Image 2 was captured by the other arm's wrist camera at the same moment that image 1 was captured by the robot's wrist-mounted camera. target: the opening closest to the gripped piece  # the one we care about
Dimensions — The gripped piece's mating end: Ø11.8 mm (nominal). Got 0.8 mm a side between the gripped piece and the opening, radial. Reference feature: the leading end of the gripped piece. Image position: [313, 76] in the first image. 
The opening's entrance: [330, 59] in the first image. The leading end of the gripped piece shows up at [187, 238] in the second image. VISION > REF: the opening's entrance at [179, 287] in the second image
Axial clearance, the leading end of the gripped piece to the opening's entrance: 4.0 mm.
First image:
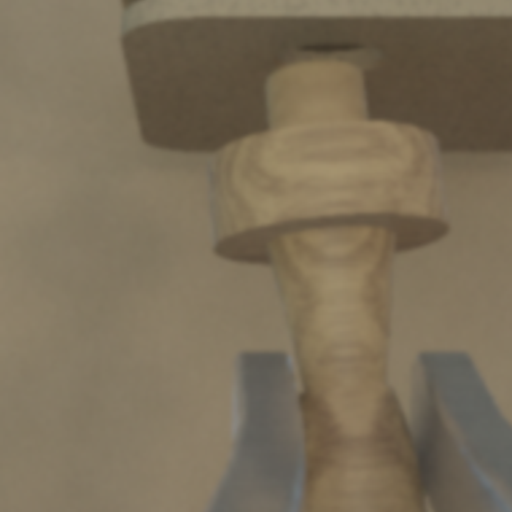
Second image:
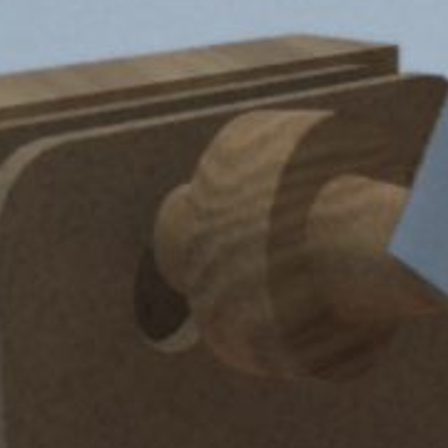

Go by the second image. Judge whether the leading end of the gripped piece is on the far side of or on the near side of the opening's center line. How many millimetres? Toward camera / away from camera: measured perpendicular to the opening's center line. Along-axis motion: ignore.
near side, 4.8 mm

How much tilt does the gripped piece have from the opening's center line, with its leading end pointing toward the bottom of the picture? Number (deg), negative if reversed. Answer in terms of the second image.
6

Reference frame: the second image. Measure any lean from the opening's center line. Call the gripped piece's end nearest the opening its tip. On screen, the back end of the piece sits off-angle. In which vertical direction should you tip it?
Down

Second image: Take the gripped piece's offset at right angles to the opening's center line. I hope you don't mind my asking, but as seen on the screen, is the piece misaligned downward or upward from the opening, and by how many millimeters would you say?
Upward, 5.3 mm

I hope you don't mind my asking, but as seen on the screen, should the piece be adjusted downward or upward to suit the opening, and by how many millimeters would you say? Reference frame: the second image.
Downward, 5.3 mm

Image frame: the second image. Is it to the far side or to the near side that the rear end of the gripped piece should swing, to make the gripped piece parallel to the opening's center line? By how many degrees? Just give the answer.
near side, 2 deg

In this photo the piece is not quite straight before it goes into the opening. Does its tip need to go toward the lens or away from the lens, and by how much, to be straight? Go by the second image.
Away from the lens, 2°

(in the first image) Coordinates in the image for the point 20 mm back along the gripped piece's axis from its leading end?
[330, 239]

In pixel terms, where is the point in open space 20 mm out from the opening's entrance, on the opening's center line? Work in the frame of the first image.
[335, 216]

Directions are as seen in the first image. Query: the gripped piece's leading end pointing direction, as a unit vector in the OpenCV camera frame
[-0.07, -0.94, 0.33]

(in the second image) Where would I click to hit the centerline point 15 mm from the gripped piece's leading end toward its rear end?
[303, 246]

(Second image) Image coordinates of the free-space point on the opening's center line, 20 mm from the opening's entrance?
[323, 318]

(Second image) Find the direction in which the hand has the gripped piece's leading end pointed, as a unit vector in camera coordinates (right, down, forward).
[-0.87, -0.10, 0.49]

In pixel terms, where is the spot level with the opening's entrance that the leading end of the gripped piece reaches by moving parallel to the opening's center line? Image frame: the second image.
[159, 233]

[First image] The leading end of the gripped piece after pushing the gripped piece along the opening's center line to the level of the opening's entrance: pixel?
[312, 45]
